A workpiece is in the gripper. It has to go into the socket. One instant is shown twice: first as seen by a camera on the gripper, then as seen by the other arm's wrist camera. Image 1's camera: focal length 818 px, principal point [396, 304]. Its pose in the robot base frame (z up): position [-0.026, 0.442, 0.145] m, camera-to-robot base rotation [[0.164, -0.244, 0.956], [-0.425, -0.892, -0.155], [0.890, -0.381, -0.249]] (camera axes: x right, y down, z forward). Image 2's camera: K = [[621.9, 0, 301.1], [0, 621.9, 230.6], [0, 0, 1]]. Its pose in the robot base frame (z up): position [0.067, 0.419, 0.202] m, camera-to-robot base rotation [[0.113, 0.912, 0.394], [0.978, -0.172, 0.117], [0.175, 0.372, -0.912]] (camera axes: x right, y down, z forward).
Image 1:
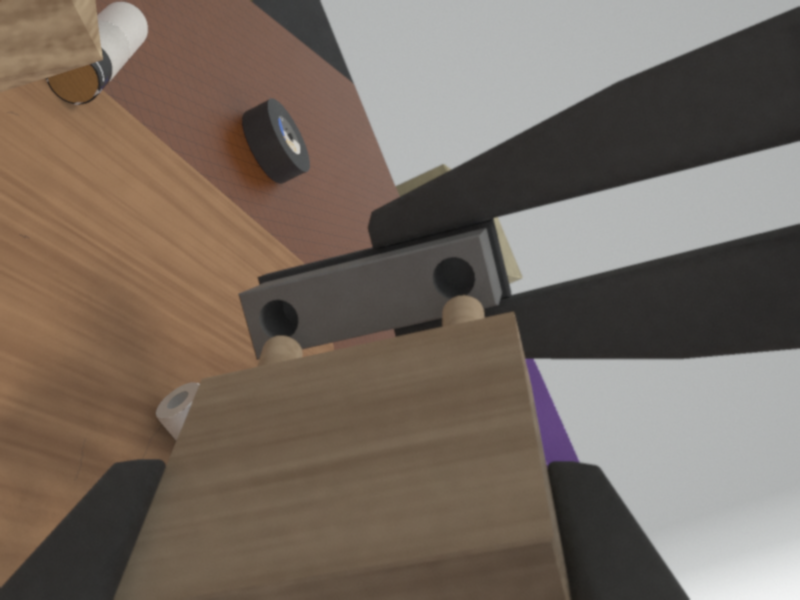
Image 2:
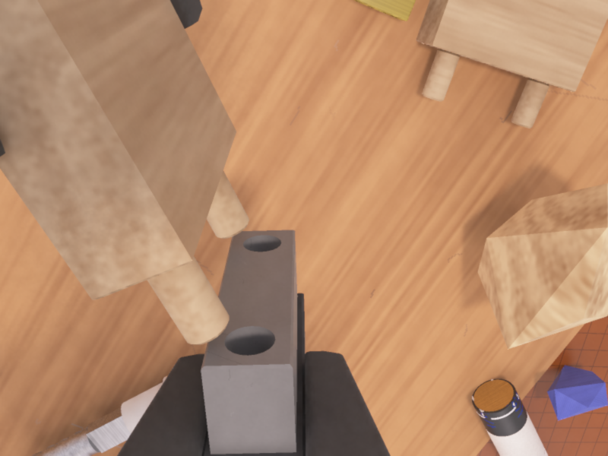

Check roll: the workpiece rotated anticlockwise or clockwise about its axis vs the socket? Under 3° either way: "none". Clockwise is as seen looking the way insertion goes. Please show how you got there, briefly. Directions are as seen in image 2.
Across its tip, its midline runs from [205, 279] to [241, 266]
Matched to the socket, that would run from [205, 280] to [241, 265]
So it's rolled about 1° clockwise
Final answer: none
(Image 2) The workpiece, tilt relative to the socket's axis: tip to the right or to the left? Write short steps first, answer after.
Tip at [223, 273]
30 mm back along its center line: [136, 121]
If it were straight, that would be at [207, 104]
The difference has a component of 73.9 px to the left
At about 6.47 px/mm, that's 73.9 / 6.47 = 11.4 mm
Its back end leans asin(11.4 / 30) = 22° that way, so its tip points to the right
Final answer: right
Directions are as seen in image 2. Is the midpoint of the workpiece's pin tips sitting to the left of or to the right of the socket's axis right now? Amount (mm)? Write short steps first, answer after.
Tip at [223, 273], socket at [256, 284]
Gap along the axis ≈ 2.8 mm
Pushed straight in, it lands at [224, 286]
Its miss has a component of 32.5 px to the left
Scale that way ≈ 5.62 px/mm
Offset = 32.5 / 5.62 = 5.8 mm
Final answer: left, 5.8 mm
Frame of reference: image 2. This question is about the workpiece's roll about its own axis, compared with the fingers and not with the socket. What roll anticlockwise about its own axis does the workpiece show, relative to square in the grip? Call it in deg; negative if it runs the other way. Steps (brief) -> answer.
Across its tip, its midline runs from [205, 279] to [241, 266]
Square in the fingers, that would run from [206, 277] to [240, 268]
So it's rolled about 15° anticlockwise
Final answer: 15
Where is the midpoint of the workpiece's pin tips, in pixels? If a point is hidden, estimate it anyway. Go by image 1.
[371, 331]
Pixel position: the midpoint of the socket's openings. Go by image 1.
[364, 299]
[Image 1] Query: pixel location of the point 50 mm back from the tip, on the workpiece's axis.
[348, 536]
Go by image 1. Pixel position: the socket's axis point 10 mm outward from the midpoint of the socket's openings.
[352, 308]
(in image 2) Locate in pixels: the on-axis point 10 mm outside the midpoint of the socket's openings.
[253, 234]
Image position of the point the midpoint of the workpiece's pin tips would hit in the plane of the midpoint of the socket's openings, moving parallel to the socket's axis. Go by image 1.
[374, 328]
